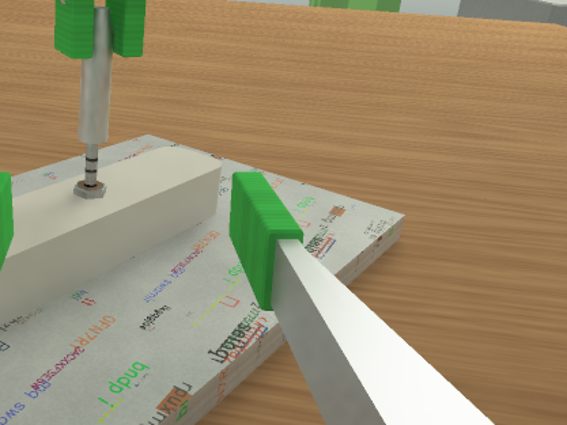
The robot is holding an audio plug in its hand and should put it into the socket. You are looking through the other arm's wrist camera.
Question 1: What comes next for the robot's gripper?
It's lined up and straight, so guide it straight in.
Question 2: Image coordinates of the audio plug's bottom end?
(90, 184)
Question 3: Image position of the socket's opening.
(90, 184)
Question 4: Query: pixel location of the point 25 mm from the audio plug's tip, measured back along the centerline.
(94, 101)
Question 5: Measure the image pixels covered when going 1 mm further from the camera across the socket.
1.3
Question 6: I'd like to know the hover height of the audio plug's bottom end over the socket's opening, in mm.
0.2
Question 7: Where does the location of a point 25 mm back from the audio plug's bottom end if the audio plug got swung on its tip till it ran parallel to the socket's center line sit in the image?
(94, 101)
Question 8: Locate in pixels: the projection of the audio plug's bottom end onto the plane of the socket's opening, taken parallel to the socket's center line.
(90, 184)
